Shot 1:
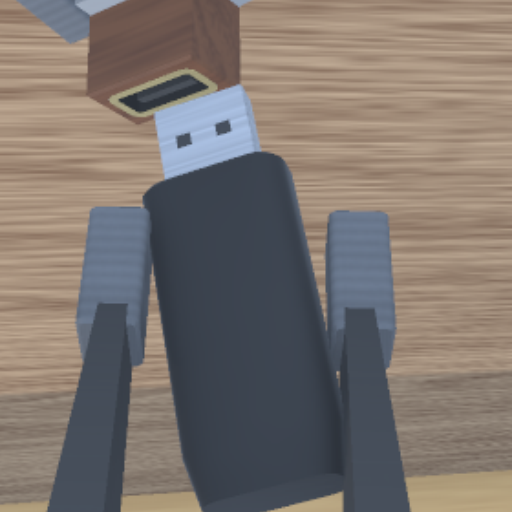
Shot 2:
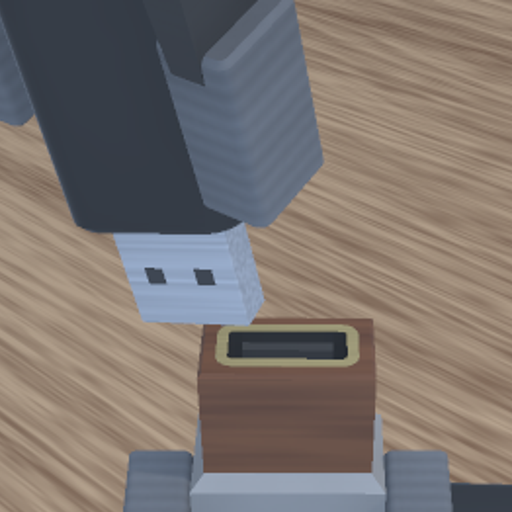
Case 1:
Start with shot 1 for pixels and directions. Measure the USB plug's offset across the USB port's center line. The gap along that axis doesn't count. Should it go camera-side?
No.
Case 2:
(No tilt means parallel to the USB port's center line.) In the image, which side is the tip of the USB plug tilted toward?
Left
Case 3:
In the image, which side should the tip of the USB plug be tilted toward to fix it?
Right
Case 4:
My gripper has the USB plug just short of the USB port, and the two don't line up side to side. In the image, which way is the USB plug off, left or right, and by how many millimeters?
Right, 5 mm
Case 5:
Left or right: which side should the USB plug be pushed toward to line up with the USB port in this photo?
left
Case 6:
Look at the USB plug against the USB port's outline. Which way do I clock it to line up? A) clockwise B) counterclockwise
B
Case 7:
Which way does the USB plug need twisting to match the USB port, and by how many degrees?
Counterclockwise, 19°
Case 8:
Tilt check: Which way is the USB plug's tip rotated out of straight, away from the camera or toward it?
The tip is rotated 7° away from the camera.
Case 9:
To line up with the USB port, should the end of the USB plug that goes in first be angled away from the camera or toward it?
toward
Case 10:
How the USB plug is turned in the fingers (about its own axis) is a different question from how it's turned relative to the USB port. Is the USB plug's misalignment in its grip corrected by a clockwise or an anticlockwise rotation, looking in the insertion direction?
Clockwise
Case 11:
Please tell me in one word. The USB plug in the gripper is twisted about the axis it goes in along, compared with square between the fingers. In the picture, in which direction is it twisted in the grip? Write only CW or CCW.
CCW
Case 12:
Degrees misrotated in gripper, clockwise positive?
-17°
